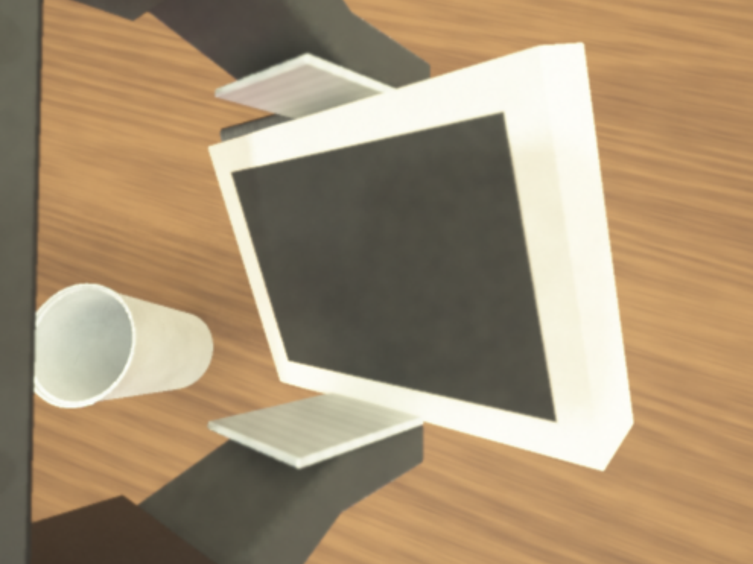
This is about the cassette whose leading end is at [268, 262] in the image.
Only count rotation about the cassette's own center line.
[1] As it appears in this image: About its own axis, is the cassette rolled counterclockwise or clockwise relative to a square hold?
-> counterclockwise
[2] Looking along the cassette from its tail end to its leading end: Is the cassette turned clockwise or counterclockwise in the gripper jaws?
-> counterclockwise
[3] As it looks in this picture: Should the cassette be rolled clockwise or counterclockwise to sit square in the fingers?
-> clockwise
